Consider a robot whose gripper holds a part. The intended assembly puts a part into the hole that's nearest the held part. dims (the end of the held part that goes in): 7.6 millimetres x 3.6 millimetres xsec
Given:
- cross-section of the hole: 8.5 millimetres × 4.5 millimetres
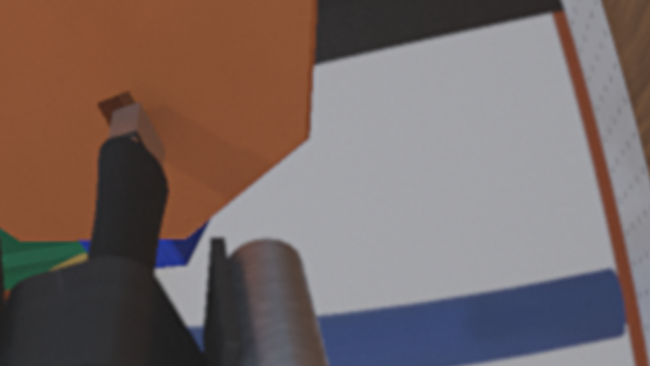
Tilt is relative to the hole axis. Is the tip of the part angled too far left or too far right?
Too far right
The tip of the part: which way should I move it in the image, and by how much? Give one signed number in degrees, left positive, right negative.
2°
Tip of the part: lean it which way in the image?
Left
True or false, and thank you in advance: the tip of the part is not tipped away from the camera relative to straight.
True
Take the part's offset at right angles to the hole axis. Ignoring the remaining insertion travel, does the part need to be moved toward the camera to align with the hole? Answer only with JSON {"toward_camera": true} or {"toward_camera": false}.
{"toward_camera": false}
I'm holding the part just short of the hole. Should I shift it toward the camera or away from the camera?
I should shift it away from the camera.
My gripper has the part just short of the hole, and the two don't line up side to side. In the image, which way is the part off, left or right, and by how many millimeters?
Right, 1.6 mm
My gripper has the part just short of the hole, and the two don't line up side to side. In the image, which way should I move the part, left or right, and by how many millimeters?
Left, 1.6 mm
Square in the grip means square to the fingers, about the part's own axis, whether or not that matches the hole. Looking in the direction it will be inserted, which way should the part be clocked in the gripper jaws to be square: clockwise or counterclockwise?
Clockwise
